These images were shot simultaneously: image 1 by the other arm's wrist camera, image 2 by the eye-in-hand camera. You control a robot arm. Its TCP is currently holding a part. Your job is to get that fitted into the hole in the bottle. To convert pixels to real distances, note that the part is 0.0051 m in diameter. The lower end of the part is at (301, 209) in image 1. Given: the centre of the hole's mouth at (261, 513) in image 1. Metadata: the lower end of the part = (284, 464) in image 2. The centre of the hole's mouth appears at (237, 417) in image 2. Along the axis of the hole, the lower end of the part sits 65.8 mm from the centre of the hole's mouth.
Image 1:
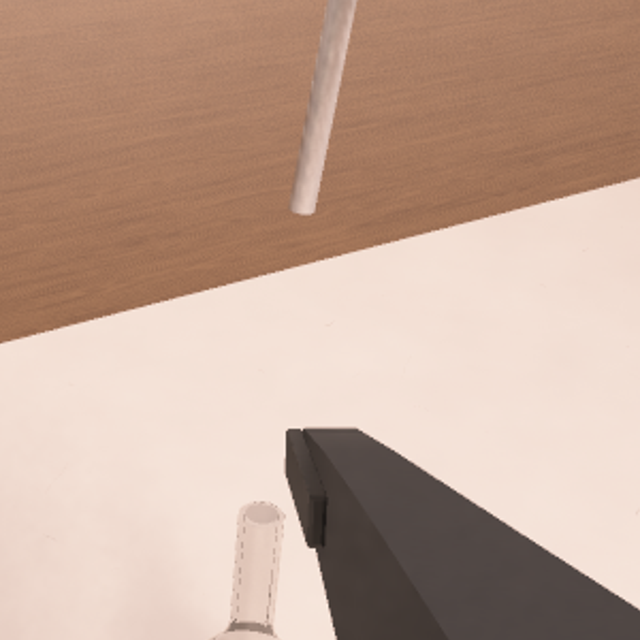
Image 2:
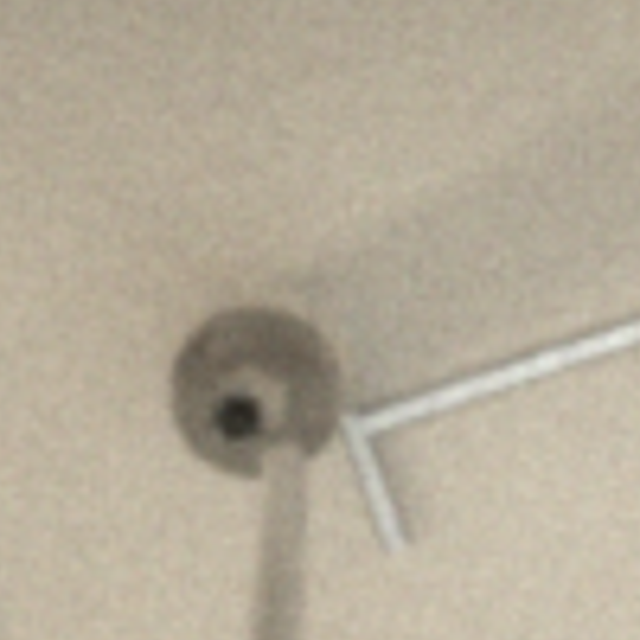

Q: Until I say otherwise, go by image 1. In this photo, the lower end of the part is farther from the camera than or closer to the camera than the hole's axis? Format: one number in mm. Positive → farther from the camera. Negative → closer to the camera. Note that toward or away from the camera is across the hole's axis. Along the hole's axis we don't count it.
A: 10

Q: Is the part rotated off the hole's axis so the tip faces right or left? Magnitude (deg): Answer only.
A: 5.3° left
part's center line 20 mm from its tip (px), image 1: (321, 106)
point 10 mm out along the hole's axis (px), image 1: (265, 475)
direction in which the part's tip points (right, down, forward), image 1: [-0.12, 0.83, 0.54]
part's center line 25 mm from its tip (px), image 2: (282, 510)
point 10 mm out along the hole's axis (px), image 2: (232, 423)
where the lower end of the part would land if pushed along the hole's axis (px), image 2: (304, 417)
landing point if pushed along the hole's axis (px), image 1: (274, 489)

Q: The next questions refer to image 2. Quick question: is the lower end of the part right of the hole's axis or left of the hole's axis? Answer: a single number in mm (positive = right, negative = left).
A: 10

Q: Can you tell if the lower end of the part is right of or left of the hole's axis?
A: right
